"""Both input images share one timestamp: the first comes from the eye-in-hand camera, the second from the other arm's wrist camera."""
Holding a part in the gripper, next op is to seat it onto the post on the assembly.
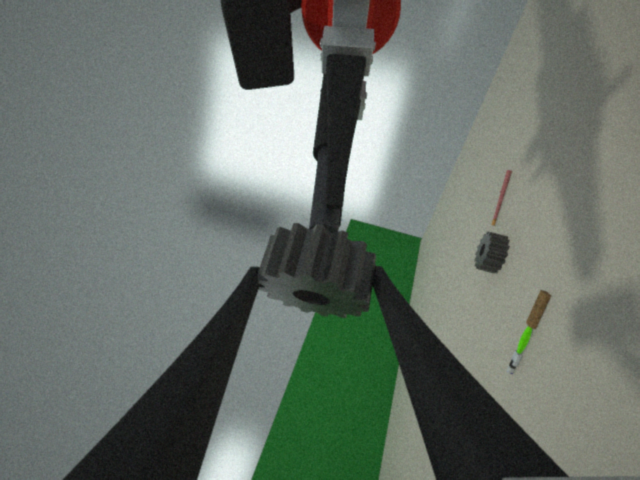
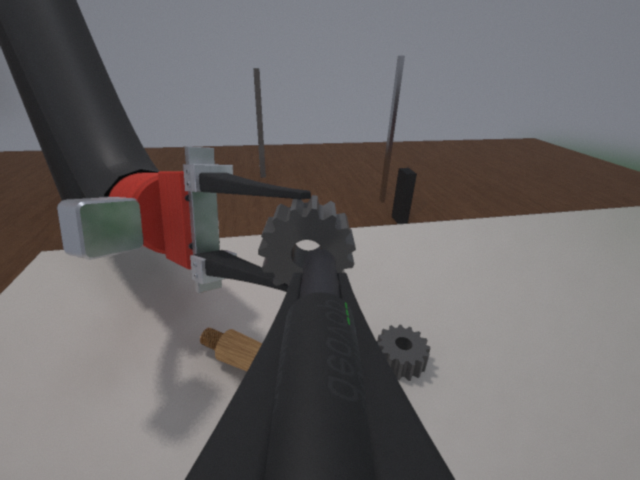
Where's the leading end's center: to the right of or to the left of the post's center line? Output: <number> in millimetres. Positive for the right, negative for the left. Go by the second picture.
-5.8

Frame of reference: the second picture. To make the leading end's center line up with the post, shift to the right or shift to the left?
Right

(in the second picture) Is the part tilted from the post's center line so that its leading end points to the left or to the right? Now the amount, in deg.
Right, 1°

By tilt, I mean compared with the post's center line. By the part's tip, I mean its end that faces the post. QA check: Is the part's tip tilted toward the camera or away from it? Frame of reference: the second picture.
The tip is tilted 7° away from the camera.

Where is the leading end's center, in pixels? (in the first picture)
[322, 252]

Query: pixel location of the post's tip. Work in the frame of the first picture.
[323, 232]

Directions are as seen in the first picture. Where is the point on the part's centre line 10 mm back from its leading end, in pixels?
[316, 275]

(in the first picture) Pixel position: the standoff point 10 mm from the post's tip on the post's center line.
[321, 252]

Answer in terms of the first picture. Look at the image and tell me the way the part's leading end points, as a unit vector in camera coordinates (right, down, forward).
[0.22, -0.86, 0.47]

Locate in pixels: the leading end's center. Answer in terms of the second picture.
[307, 254]

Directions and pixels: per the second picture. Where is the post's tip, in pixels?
[320, 264]

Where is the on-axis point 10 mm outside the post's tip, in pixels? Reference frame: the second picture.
[320, 256]

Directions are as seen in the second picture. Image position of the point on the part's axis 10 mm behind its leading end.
[307, 245]

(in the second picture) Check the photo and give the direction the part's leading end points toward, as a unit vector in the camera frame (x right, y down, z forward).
[0.00, 0.41, -0.91]

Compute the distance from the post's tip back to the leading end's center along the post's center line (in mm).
13.1 mm

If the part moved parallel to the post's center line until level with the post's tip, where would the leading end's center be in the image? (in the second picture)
[305, 265]

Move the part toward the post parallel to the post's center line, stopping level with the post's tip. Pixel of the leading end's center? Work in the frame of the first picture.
[325, 225]

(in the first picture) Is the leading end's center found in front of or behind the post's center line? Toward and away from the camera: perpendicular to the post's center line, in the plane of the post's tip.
In front

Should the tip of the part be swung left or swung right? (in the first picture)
It should be swung left.

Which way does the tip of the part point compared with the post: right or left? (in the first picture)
Right
